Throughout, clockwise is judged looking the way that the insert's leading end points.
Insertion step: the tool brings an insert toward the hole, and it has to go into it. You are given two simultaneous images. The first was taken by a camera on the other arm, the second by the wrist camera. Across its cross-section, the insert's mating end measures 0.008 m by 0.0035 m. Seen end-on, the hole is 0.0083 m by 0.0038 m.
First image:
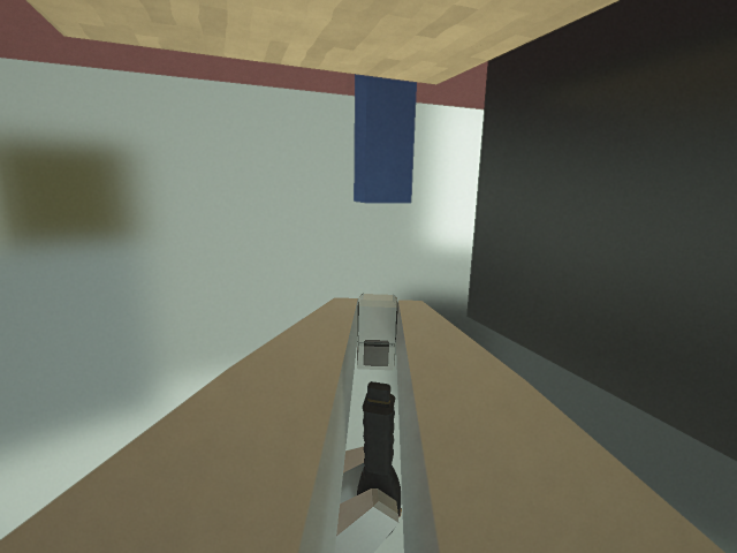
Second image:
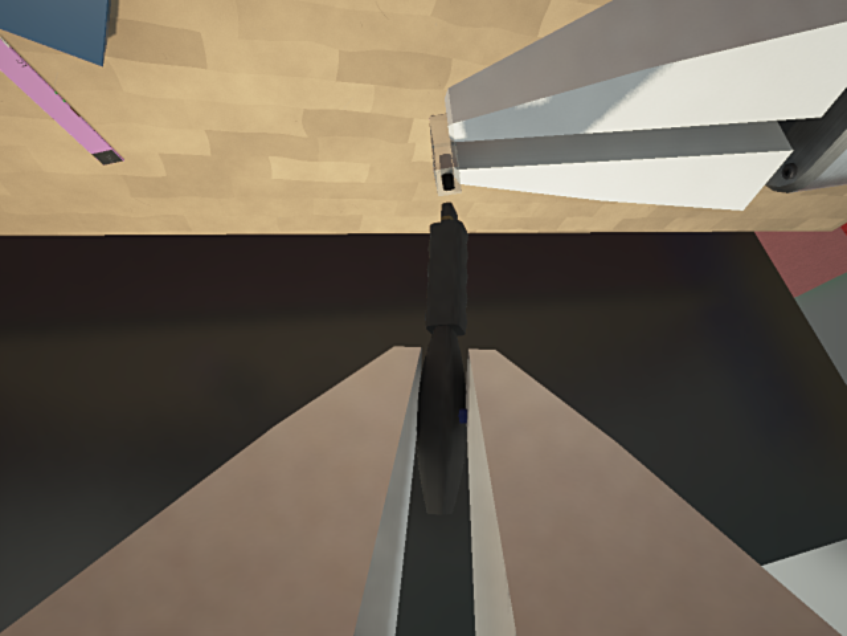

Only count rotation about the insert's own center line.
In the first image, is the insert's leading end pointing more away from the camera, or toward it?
toward

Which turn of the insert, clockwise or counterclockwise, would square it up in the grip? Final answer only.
clockwise

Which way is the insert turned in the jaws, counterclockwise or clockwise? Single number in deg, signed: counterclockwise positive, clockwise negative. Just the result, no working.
18
